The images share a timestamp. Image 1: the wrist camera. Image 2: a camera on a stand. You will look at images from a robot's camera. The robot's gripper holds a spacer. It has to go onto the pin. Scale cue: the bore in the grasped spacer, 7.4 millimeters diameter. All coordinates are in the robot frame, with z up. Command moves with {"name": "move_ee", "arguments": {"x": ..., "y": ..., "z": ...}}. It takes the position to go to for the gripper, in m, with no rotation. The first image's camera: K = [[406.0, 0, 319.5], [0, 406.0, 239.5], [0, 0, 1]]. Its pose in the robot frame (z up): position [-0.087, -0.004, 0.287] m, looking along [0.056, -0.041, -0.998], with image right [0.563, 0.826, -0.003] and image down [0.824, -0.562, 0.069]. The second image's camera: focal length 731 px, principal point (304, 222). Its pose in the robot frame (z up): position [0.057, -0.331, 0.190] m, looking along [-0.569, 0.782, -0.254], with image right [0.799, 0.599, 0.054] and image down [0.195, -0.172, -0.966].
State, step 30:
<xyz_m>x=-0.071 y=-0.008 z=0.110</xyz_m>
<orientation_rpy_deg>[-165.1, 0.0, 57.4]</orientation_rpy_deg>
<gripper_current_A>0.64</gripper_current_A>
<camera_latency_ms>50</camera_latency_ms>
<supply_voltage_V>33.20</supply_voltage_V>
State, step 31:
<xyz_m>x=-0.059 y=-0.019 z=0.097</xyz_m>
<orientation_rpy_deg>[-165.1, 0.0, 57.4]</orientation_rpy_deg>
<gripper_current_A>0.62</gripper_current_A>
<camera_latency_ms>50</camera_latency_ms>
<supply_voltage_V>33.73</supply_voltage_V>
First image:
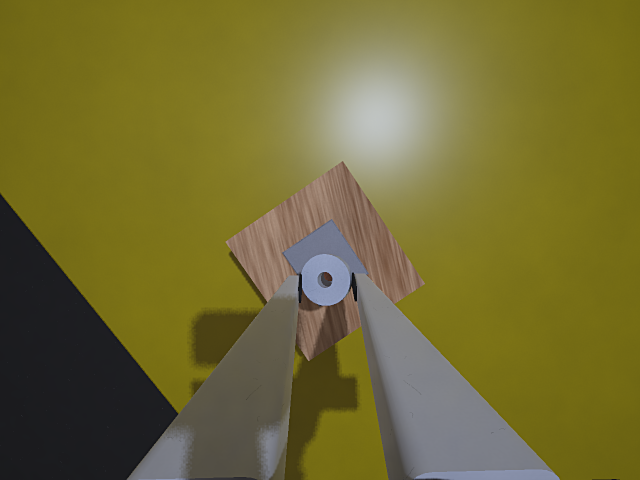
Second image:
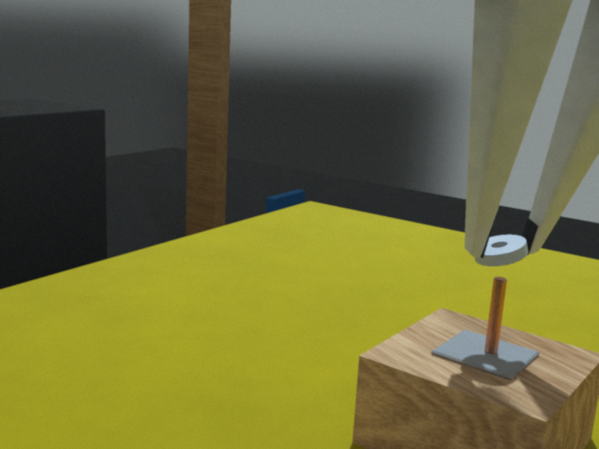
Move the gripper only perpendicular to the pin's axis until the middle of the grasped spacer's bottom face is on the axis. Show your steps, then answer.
Now at x=-0.059 y=-0.019 z=0.097
Move by x=0.001 y=0.001 z=0.000
x: -0.059 + 0.001 = -0.058
y: -0.019 + 0.001 = -0.018
z: 0.097 + 0.000 = 0.097
So: {"name": "move_ee", "arguments": {"x": -0.058, "y": -0.018, "z": 0.097}}

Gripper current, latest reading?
0.62 A

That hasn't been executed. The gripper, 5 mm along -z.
{"name": "move_ee", "arguments": {"x": -0.059, "y": -0.019, "z": 0.092}}
